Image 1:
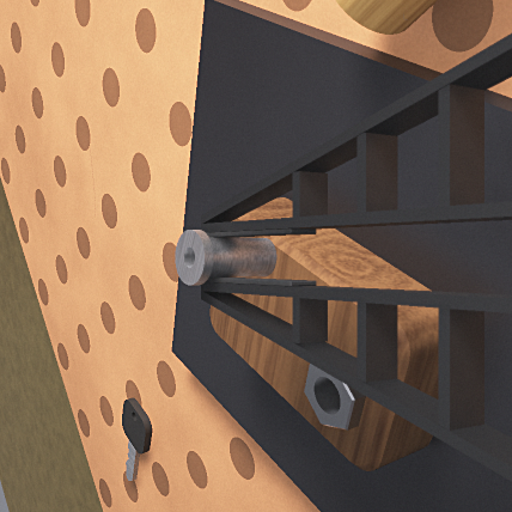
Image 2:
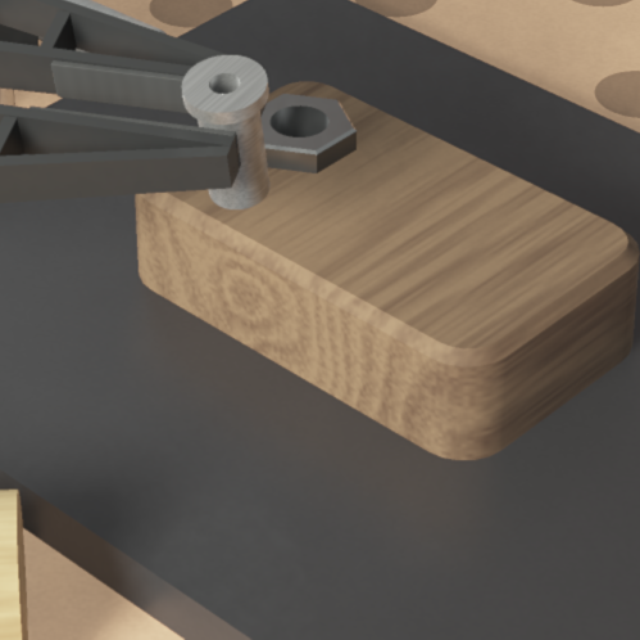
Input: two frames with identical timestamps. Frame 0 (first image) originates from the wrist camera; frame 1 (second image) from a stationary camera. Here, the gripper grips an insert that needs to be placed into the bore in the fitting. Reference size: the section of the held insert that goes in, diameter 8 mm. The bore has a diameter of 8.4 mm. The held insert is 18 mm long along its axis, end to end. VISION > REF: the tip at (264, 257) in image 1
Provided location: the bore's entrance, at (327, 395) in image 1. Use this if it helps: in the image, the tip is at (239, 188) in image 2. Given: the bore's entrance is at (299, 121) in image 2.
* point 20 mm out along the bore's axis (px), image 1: (251, 423)
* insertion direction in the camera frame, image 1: [0.86, -0.19, 0.48]
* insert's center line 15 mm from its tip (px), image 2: (227, 102)
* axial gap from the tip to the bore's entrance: 0.98 cm
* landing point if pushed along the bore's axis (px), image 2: (240, 249)
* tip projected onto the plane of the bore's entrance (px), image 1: (301, 248)
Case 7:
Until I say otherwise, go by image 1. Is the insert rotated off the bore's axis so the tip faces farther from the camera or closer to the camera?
farther
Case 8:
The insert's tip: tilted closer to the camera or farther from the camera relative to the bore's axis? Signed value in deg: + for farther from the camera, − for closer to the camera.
4.5
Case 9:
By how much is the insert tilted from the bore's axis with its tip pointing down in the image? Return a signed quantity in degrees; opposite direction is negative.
10.1
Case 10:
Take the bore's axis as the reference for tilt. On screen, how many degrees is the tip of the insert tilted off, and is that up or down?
10.1°, down
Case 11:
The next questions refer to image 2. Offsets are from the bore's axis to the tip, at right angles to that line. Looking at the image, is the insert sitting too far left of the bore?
Yes
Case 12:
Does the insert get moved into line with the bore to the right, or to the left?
right
